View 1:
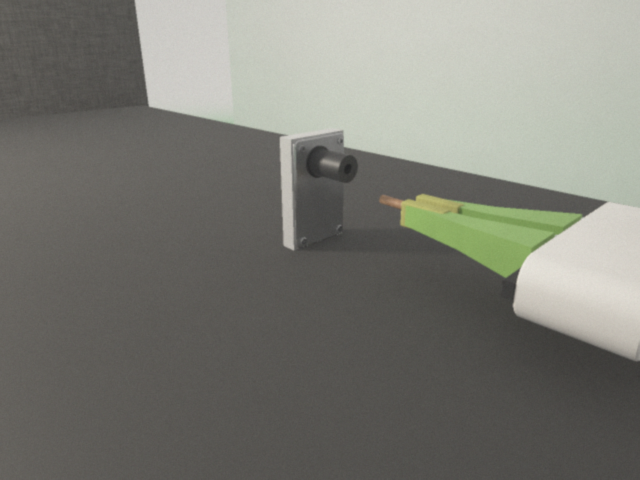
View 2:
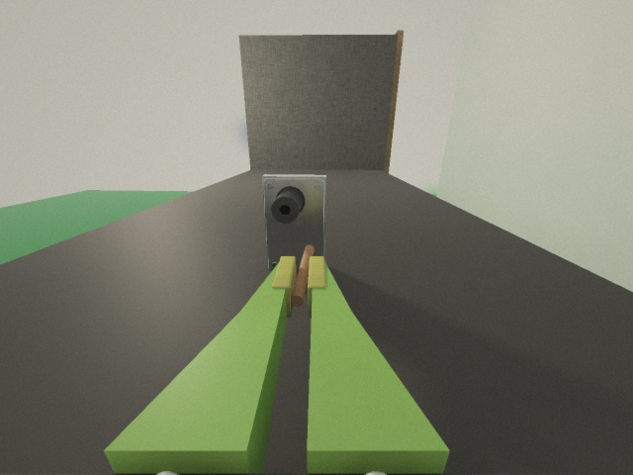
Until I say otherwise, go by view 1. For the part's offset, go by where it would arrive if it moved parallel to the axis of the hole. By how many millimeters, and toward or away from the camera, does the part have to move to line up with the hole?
24 mm toward the camera.

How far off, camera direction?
24 mm too far from the camera.

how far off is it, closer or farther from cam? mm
farther, 24 mm

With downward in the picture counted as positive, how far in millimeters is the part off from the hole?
+13 mm
